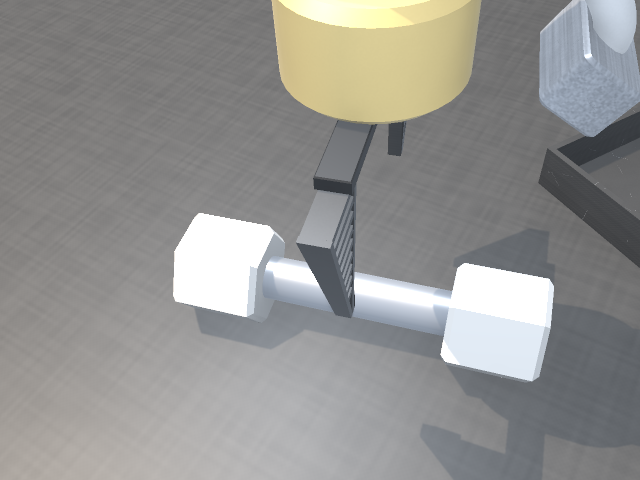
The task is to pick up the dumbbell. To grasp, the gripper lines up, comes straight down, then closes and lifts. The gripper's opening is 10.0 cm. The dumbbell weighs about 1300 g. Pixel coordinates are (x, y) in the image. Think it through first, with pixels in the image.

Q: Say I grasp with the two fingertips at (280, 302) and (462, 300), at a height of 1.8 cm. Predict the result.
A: Way in: a finger hits the dumbbell at (470, 264).
Answer: A finger hits the dumbbell on the way in.
